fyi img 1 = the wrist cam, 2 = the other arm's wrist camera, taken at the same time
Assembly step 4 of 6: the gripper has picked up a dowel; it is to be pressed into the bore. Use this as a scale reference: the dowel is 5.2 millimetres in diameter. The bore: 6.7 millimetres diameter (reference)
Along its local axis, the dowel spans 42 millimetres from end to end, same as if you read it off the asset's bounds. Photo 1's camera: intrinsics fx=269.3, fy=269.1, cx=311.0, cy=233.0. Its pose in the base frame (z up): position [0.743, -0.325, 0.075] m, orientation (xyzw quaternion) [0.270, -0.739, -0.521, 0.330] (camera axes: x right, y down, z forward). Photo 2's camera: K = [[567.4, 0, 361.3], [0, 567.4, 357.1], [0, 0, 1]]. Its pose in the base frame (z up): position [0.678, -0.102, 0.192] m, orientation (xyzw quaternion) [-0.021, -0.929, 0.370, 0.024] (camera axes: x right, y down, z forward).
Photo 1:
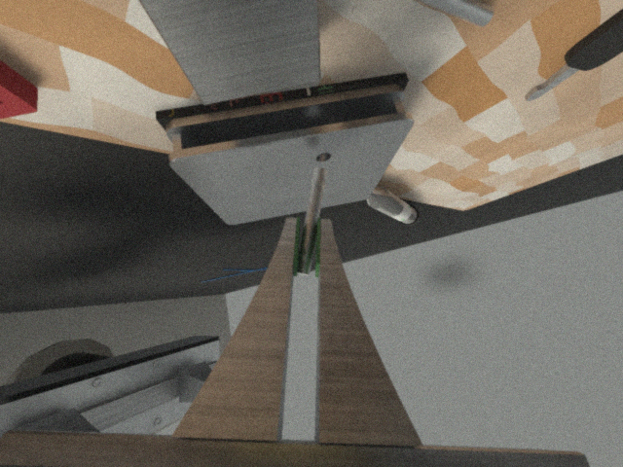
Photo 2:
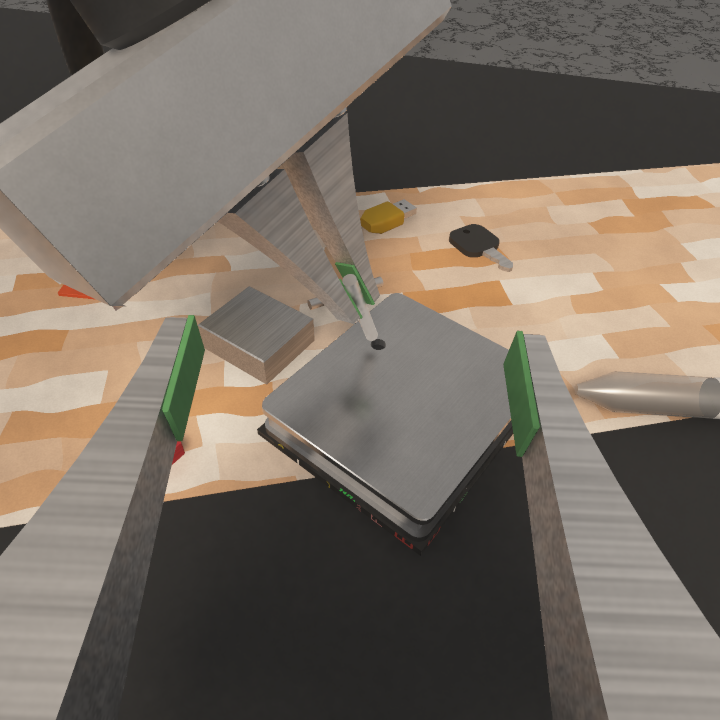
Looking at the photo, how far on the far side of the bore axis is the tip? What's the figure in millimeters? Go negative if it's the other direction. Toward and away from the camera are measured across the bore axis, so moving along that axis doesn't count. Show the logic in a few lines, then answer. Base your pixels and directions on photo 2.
Photo 2: tip at (371, 335), bore at (378, 344)
Photo 1: tip at (320, 170), bore at (323, 157)
Let g be the gap along the axis, d the offset away from photo 2's camera, and s the offset to the right in photo 2
s ≈ -3.0 mm
In photo 2 it looks 3.6 mm out along the axis: 0.71 g + 0.71 d + 0.01 s = 3.6
In photo 1 it looks 4.6 mm out along the axis: 0.88 g - 0.2 d + 0.44 s = 4.6
Solving: g = 6.4 mm, d = -1.3 mm
Final answer: -1.3

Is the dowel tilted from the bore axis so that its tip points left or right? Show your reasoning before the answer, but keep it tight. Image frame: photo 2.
Tip at (371, 335)
30 mm back along its center line: (356, 297)
If it were straight, that would be at (375, 279)
The difference has a component of 17.1 px left
At about 2.65 px/mm, that's 17.1 / 2.65 = 6.5 mm
Its back end leans asin(6.5 / 30) = 13° that way, so its tip points right
Final answer: right

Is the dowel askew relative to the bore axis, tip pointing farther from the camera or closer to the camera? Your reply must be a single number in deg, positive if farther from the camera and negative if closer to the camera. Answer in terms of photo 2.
18

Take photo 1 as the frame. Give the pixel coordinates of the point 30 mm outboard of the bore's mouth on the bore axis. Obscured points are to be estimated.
(340, 226)

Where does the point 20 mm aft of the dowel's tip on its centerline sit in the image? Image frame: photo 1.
(312, 217)

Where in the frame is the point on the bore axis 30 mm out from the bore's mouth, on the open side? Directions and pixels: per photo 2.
(382, 290)

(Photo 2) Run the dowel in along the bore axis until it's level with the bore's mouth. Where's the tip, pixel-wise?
(371, 346)

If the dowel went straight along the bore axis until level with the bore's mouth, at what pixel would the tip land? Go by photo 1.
(317, 156)
